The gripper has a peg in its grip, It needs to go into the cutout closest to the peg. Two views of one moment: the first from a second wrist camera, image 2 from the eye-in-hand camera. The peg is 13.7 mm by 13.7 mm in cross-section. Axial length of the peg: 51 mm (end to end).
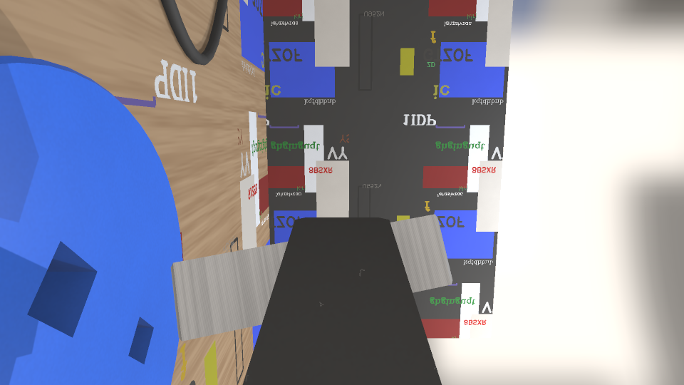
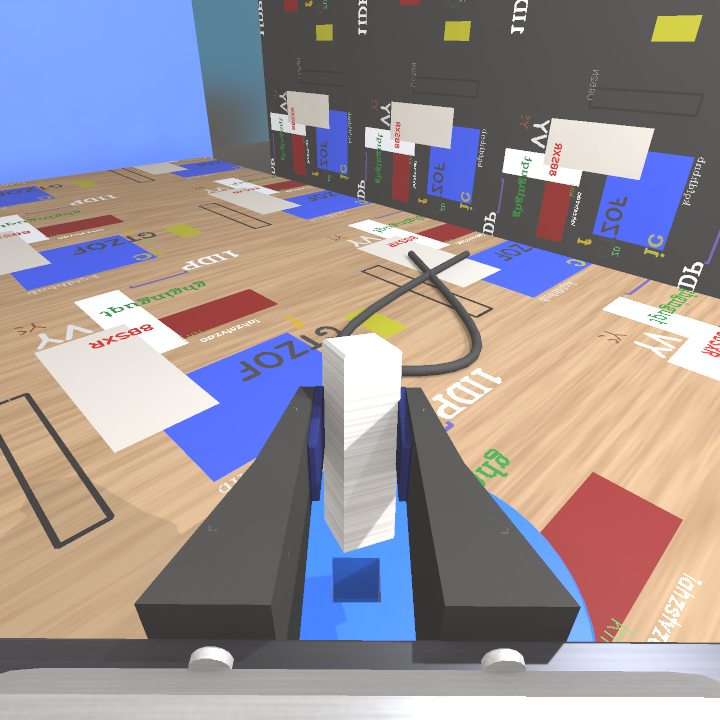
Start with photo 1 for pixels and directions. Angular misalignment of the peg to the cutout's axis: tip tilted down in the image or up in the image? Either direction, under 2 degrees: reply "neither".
down
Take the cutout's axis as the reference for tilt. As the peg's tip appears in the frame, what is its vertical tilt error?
Tip tilted down
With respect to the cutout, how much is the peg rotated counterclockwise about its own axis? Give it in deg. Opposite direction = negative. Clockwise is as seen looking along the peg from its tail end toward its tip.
+24
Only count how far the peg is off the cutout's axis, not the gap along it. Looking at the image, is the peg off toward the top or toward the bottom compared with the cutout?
It's off toward the bottom of the image.
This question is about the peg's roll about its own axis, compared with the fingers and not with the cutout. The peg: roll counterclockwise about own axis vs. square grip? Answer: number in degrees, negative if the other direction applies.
+24
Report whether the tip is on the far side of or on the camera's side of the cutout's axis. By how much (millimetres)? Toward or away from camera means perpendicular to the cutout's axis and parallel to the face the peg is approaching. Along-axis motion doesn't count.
0.0 mm
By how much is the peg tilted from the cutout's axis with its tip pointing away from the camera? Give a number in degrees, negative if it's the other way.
-5
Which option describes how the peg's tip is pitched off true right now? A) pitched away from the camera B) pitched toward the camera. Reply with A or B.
B
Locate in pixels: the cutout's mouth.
(66, 290)
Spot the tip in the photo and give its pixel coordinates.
(184, 299)
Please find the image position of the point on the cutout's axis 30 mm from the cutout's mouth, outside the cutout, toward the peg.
(220, 290)
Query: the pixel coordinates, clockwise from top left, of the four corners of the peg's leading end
(170, 267), (189, 268), (197, 328), (178, 337)
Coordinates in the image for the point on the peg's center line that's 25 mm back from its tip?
(312, 274)
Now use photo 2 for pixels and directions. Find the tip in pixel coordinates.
(358, 530)
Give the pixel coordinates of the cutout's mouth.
(355, 579)
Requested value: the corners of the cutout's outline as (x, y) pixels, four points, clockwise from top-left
(332, 557), (379, 557), (381, 602), (329, 602)
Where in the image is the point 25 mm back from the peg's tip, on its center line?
(359, 445)
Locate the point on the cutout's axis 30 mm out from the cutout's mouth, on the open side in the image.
(356, 507)
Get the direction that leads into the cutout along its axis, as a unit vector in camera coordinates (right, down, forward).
[-0.01, 0.85, 0.53]
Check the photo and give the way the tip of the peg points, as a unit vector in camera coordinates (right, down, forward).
[-0.02, 0.94, 0.34]
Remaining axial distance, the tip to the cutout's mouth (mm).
23.1 mm
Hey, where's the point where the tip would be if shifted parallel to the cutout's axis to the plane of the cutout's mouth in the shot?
(357, 584)
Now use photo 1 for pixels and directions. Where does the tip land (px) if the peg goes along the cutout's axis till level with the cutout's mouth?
(65, 300)
